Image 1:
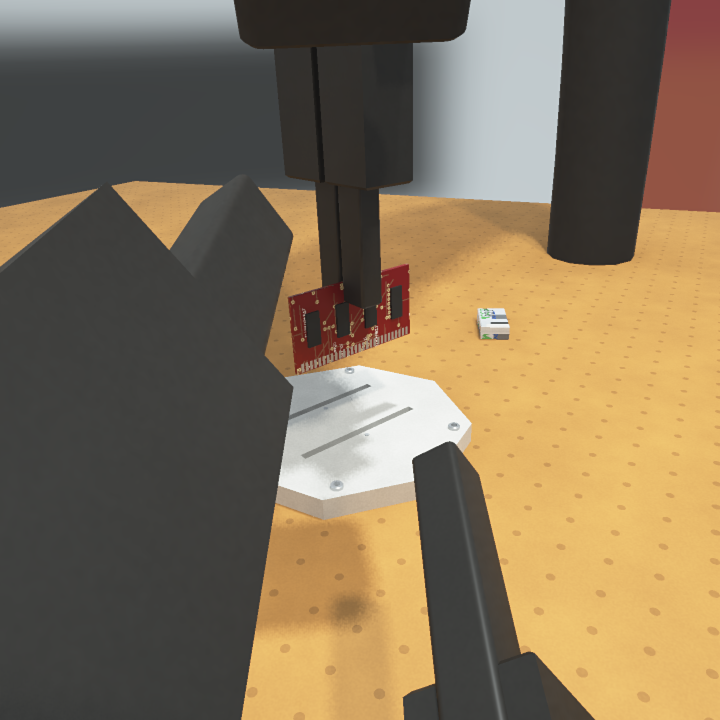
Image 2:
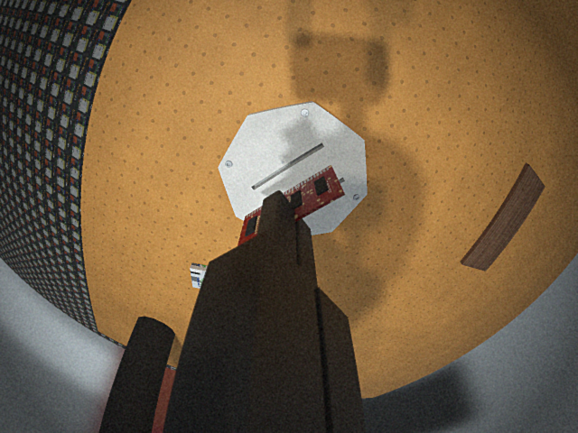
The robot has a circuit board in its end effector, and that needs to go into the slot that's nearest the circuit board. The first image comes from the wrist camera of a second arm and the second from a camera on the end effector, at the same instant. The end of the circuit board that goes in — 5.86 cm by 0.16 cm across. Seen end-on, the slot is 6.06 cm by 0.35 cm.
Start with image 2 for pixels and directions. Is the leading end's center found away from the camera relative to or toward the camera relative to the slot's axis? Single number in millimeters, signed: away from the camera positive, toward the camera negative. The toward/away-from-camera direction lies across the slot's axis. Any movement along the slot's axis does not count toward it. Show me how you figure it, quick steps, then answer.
Image 2: leading end at (286, 192), slot at (286, 167)
Image 1: leading end at (356, 352), slot at (360, 430)
Let g be the gap along the axis, d the offset away from image 2's camera, and s the offset to the right in image 2
s ≈ 0.2 mm
In image 2 it looks 14.2 mm out along the axis: 0.37 g + 0.93 d = 14.2
In image 1 it looks 32.1 mm out along the axis: 0.85 g + 0.53 d - 0.02 s = 32.1
Solving: g = 37.6 mm, d = 0.3 mm
=> 0.3
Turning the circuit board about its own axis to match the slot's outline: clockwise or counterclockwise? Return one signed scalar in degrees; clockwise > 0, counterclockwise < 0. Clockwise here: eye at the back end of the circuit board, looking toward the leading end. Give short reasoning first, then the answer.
Across its leading end, its midline runs from (247, 216) to (330, 166)
Matched to the slot, that would run from (247, 216) to (330, 166)
So it's rolled about 0°
=> 0
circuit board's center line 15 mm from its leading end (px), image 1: (354, 318)
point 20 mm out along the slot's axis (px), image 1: (358, 390)
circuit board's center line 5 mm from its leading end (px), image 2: (286, 196)
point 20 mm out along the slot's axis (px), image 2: (286, 178)
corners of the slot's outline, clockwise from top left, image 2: (250, 186), (321, 142), (324, 146), (253, 190)
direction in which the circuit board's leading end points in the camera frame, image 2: [0.00, -0.55, 0.83]
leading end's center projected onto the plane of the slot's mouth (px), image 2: (286, 167)
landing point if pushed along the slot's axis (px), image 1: (359, 430)
